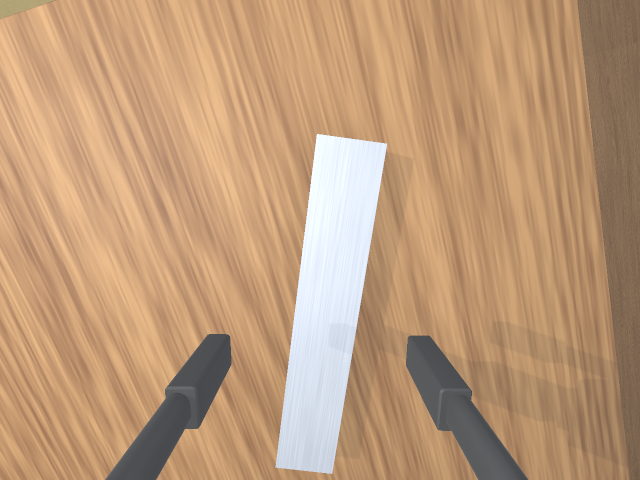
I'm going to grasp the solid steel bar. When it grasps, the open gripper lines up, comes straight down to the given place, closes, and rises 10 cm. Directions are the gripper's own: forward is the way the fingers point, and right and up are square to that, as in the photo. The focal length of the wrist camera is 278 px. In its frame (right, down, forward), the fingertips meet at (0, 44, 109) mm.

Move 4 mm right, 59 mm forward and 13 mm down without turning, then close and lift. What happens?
It's held firmly, and lifts cleanly.

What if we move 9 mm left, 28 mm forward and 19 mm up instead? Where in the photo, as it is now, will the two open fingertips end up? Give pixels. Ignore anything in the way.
(229, 280) and (372, 281)

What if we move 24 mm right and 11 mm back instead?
(289, 367) and (483, 368)

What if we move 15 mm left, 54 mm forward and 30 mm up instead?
(233, 248) and (354, 248)
